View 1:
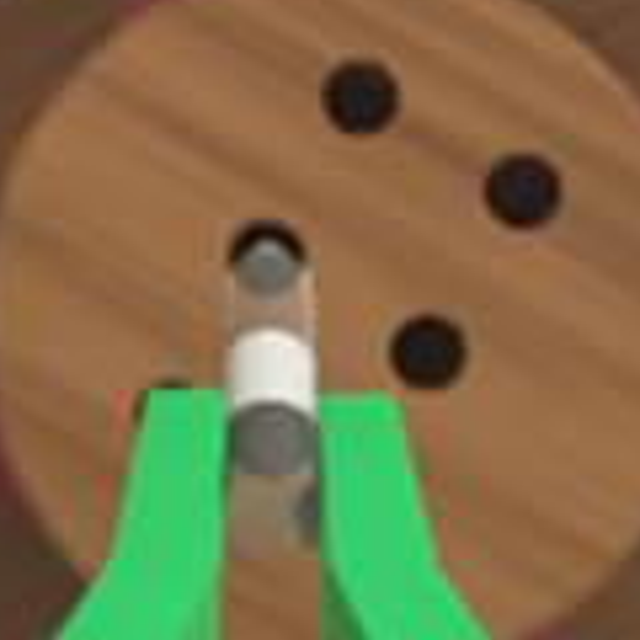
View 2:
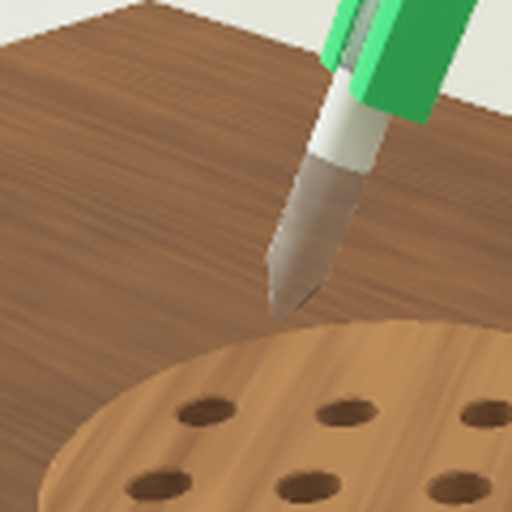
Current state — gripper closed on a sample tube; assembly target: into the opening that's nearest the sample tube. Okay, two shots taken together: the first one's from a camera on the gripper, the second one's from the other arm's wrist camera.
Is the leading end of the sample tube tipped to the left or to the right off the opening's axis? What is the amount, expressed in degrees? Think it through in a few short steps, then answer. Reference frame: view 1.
Leading end at (267, 252)
30 mm back along its center line: (269, 397)
If it were straight, that would be at (260, 246)
The difference has a component of 7.7 px to the right
At about 10.23 px/mm, that's 7.7 / 10.23 = 0.8 mm
Its rear end leans asin(0.8 / 30) = 2° that way, so its leading end points to the left
Final answer: 2 deg left
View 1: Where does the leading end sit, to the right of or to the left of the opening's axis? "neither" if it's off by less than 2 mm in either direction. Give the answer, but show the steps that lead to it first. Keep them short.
Leading end at (267, 252), opening at (265, 258)
Gap along the axis ≈ 27.7 mm
Pushed straight in, it lands at (272, 256)
Its miss has a component of 7.5 px to the right
Scale that way ≈ 8.1 px/mm
Offset = 7.5 / 8.1 = 0.9 mm
Final answer: neither
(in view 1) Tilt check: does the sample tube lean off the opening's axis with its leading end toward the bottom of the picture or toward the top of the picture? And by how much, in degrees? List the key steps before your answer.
Leading end at (267, 252)
30 mm back along its center line: (269, 397)
If it were straight, that would be at (260, 246)
The difference has a component of 151.4 px toward the bottom of the picture
At about 10.26 px/mm, that's 151.4 / 10.26 = 14.8 mm
Its rear end leans asin(14.8 / 30) = 30° that way, so its leading end points toward the top of the picture
Final answer: 30 deg up
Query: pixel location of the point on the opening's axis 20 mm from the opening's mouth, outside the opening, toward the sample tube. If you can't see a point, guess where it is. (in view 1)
(261, 256)
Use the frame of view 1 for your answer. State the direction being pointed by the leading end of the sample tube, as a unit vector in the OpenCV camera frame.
[0.02, -0.43, 0.90]
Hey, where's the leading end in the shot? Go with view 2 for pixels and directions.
(278, 317)
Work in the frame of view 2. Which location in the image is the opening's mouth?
(310, 484)
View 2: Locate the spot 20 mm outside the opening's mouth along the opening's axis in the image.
(290, 367)
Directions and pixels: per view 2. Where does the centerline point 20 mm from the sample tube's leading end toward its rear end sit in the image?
(326, 191)
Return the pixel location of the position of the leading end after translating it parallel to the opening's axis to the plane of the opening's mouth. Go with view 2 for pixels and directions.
(306, 482)
